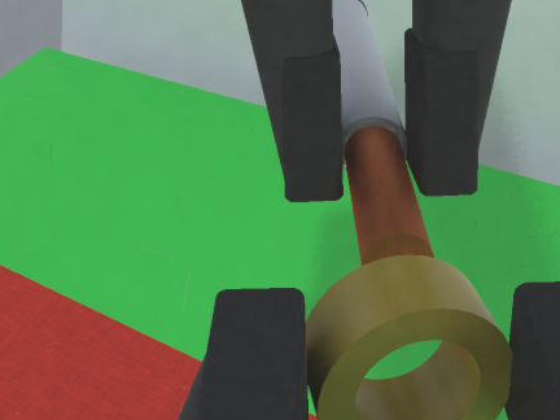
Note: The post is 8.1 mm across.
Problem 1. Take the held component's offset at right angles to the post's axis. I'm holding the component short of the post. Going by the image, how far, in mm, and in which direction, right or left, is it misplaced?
2 mm, left
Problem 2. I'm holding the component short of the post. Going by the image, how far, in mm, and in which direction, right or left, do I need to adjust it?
2 mm, right
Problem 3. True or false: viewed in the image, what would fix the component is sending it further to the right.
True
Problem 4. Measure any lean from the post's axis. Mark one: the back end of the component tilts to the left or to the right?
right
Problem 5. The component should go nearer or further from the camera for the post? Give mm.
Further, 3 mm.
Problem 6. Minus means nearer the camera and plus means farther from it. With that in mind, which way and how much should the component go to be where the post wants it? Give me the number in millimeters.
+3 mm
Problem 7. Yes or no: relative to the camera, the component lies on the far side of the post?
No
